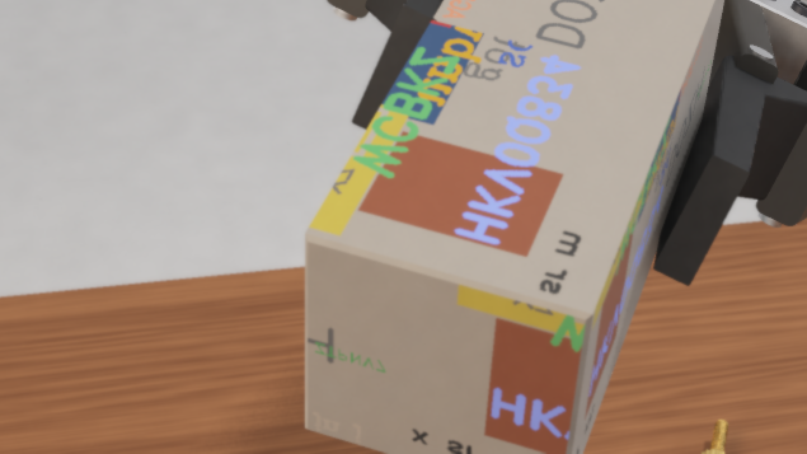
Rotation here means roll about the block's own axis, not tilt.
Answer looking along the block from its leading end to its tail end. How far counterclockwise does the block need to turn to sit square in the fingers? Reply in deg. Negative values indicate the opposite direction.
-15
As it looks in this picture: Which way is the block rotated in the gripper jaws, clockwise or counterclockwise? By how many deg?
counterclockwise, 15°
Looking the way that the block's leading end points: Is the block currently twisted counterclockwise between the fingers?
no
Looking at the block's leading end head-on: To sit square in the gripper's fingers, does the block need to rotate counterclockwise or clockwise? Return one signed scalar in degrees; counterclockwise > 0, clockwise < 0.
-15
